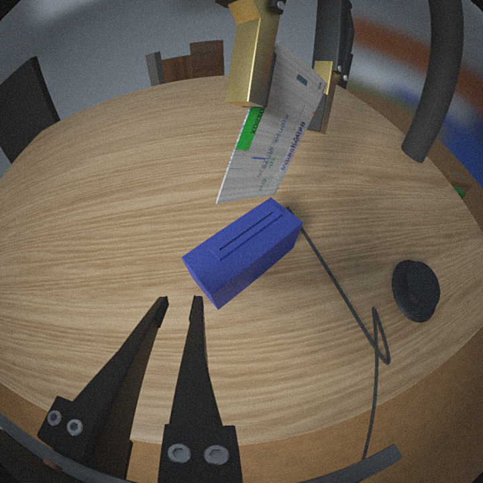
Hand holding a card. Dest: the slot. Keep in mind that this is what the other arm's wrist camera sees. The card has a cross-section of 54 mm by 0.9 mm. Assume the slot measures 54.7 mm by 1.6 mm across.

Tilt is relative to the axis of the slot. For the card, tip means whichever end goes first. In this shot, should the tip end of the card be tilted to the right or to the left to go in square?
It should be tilted to the right.

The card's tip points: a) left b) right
a

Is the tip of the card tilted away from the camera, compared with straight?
No

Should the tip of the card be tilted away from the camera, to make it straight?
Yes

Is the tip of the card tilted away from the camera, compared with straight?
No
